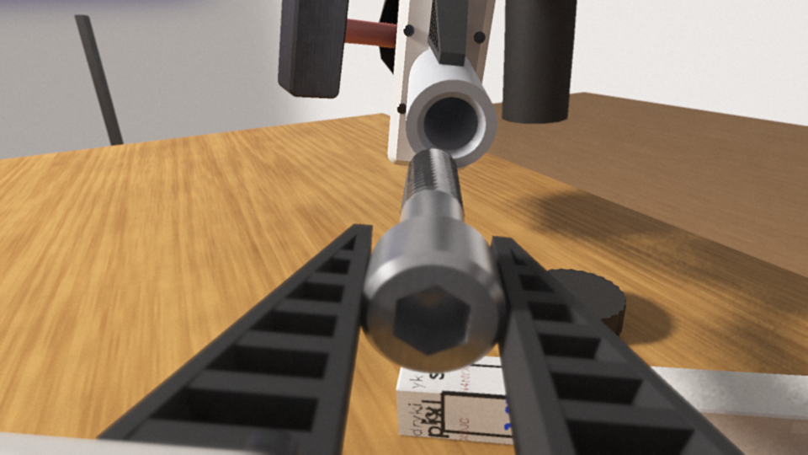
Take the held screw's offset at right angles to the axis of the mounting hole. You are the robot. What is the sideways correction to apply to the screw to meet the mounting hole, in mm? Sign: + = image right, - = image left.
+7.5 mm

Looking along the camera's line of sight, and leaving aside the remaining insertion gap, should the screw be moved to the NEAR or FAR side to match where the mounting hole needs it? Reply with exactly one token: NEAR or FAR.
NEAR

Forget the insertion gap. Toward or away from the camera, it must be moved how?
Toward the camera

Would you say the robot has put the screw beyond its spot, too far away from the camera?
Yes

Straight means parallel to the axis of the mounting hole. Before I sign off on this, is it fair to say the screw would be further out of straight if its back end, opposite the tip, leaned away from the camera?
No
